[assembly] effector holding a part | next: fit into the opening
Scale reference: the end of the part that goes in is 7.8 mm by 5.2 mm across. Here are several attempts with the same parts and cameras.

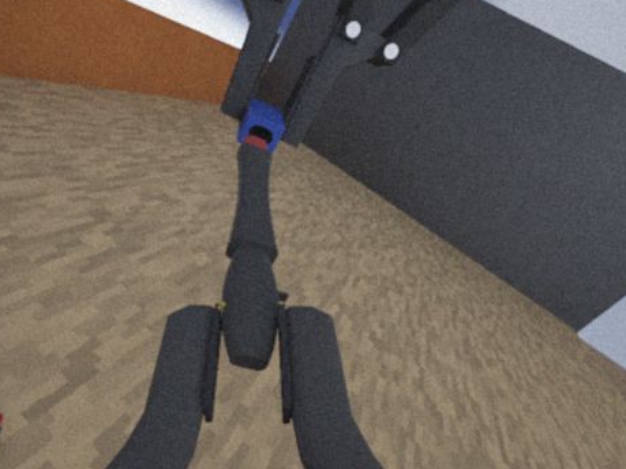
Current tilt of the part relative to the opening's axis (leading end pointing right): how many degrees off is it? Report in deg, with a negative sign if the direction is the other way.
1

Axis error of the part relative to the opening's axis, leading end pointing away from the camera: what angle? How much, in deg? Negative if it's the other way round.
-4

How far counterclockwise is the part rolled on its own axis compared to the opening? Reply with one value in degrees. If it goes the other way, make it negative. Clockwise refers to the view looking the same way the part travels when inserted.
3

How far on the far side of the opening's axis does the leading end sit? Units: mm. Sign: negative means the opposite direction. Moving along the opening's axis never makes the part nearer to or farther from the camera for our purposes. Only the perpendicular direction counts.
-1.6

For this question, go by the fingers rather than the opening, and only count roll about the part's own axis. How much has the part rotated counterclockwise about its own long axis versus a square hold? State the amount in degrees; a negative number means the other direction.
-21
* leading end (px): [254, 144]
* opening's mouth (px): [260, 135]
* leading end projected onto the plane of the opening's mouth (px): [254, 131]
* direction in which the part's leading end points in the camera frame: [0.02, -0.60, 0.80]

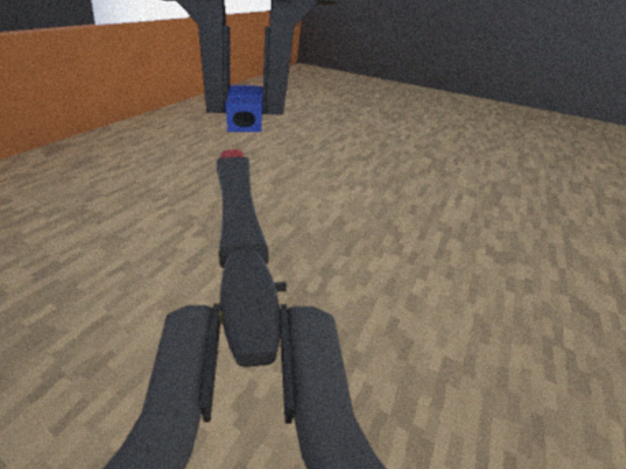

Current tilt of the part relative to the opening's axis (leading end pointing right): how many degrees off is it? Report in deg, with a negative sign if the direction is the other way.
-6

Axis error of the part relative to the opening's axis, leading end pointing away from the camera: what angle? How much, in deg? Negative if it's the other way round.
6

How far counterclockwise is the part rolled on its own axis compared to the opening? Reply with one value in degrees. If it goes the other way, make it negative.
0

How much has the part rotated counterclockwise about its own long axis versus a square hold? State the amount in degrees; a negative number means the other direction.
0
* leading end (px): [231, 156]
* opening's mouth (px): [243, 119]
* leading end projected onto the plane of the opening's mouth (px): [238, 119]
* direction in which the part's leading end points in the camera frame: [-0.09, -0.55, 0.83]

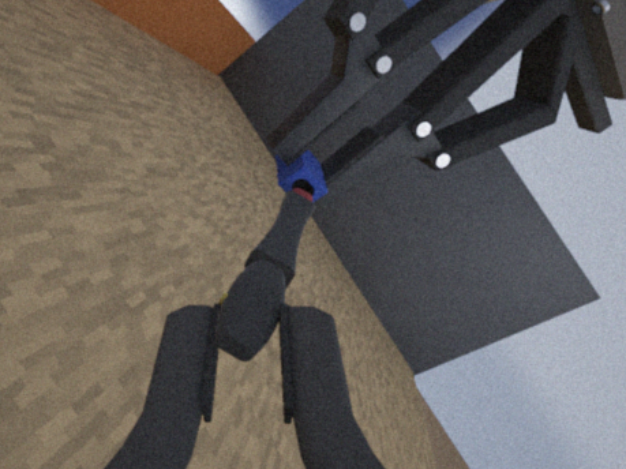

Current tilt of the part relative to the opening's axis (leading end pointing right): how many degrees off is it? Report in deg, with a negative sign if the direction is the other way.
10

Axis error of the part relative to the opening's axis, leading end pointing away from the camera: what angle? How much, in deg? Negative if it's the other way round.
17

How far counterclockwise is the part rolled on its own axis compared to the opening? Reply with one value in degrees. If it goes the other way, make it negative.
24

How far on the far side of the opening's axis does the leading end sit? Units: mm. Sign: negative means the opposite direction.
0.9

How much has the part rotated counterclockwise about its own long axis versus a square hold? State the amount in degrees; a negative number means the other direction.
-26
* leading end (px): [301, 197]
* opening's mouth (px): [303, 189]
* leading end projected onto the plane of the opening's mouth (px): [300, 191]
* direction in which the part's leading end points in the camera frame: [0.25, -0.36, 0.90]

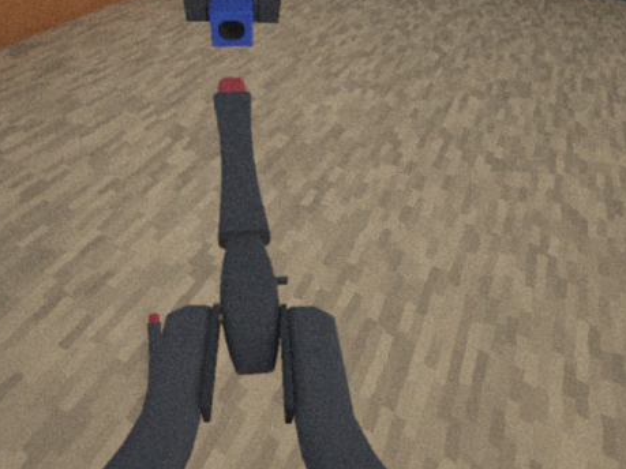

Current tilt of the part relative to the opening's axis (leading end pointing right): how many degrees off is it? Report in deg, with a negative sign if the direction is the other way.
-5

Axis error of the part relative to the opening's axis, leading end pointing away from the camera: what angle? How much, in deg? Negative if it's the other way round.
1

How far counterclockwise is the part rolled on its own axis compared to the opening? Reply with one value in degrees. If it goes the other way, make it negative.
0

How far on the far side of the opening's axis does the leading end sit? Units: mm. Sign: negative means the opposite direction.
0.6

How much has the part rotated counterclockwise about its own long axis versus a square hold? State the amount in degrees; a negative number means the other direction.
0
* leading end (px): [231, 85]
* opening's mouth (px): [231, 30]
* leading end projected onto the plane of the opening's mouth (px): [235, 33]
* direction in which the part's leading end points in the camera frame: [-0.08, -0.80, 0.60]

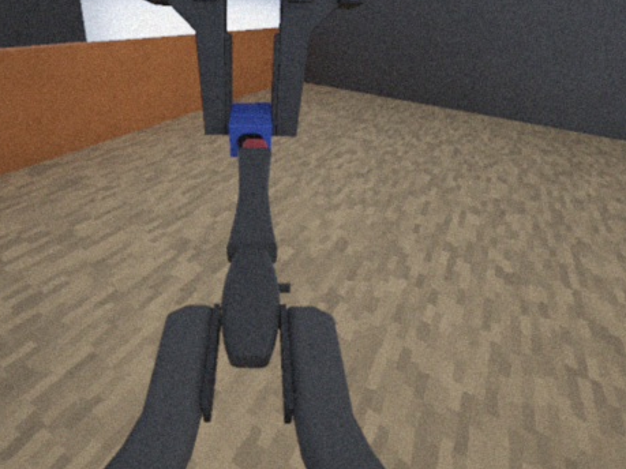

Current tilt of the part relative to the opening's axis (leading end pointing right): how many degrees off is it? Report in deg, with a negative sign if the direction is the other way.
0

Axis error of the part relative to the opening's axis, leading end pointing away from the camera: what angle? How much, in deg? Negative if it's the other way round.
0

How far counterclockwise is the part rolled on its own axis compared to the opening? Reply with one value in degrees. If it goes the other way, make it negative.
0

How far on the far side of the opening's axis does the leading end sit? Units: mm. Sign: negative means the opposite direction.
0.0

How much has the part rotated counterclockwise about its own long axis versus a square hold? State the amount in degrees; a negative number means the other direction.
0
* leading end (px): [254, 146]
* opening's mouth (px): [250, 142]
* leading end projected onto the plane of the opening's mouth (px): [254, 142]
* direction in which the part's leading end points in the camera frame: [0.02, -0.59, 0.80]
